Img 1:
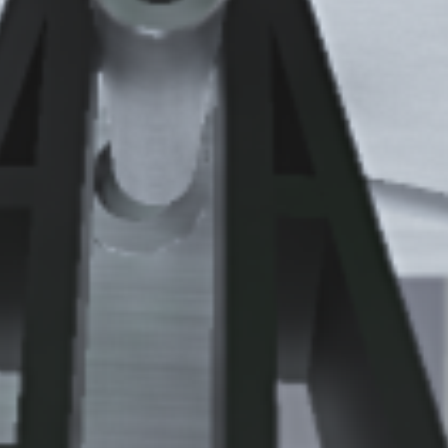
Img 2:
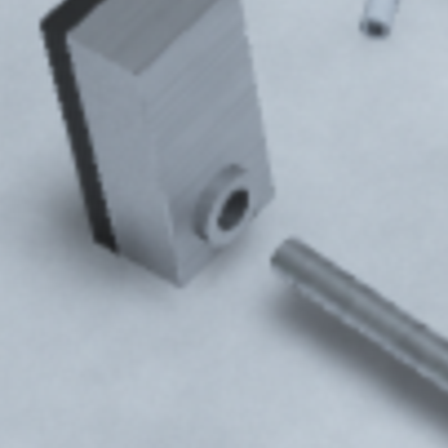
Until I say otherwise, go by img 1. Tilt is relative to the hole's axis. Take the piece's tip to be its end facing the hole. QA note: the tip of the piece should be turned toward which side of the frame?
Right
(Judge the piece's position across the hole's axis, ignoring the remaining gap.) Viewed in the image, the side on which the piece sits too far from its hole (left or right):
Right
